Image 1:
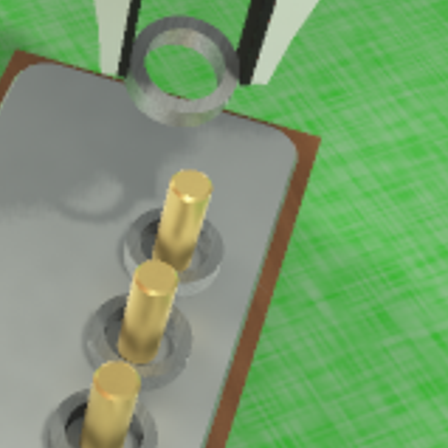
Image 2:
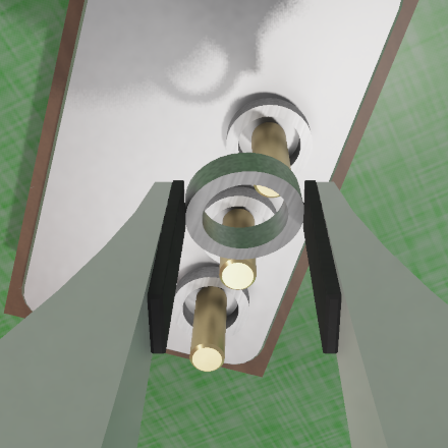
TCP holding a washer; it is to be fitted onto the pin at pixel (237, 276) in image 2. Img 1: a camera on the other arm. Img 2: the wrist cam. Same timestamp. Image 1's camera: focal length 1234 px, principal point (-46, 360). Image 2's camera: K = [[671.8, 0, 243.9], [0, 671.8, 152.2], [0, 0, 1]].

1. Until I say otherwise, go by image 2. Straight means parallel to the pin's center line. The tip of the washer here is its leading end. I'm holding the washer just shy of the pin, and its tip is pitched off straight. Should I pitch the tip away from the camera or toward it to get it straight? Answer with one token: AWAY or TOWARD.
AWAY

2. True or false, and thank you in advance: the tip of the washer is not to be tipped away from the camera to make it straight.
False

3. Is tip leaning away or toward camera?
toward

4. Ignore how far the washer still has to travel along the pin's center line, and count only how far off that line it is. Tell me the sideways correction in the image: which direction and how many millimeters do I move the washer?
Left, 1 mm

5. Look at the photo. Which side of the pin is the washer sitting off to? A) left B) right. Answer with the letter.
B

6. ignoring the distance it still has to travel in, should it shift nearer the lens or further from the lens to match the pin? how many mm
further from the lens, 33 mm

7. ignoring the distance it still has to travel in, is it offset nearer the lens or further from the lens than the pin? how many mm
nearer the lens, 33 mm

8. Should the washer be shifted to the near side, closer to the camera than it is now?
No

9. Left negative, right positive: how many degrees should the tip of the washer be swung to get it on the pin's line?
5°

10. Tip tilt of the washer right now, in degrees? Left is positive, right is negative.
+5°

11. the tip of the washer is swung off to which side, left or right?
left
